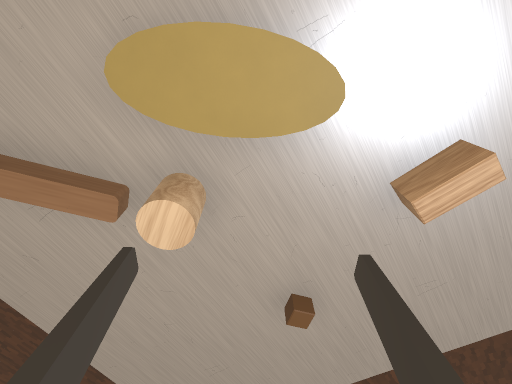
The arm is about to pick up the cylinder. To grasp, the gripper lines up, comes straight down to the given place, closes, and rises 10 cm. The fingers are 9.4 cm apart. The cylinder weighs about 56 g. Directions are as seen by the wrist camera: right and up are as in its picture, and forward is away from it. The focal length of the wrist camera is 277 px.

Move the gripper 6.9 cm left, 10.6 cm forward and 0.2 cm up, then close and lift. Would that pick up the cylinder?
Yes.

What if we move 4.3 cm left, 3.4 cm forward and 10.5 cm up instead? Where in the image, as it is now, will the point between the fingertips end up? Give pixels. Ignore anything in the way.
(171, 54)

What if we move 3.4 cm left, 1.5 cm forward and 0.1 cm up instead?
(177, 251)

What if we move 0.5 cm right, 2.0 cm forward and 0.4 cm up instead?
(258, 243)

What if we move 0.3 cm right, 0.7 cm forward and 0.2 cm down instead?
(255, 261)

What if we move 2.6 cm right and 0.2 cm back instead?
(308, 262)

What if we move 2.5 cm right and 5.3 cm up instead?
(306, 136)

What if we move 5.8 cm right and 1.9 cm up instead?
(383, 216)

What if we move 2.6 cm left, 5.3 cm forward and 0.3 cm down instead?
(208, 244)
